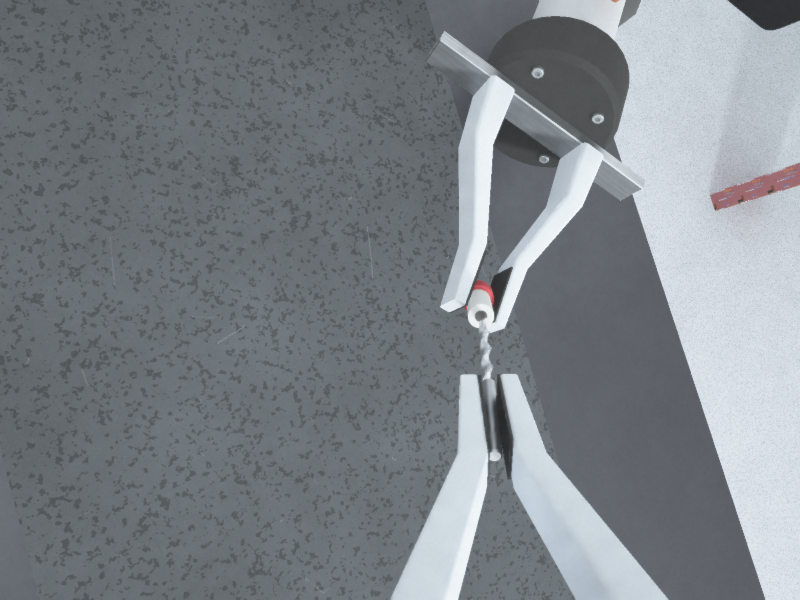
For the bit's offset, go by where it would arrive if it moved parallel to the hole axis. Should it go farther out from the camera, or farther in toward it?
Farther in toward the camera, 1.1 mm.

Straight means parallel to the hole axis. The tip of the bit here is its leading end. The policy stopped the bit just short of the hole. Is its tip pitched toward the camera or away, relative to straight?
Its tip is pitched toward the camera.

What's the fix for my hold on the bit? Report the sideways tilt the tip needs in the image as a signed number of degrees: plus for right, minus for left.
-3°
